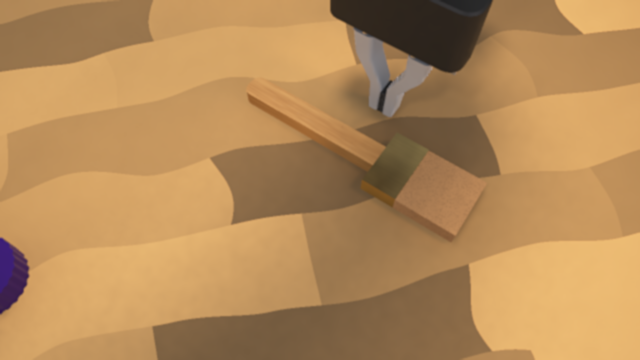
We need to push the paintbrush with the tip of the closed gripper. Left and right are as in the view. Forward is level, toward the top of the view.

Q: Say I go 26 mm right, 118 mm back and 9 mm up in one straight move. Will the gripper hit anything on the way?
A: Yes
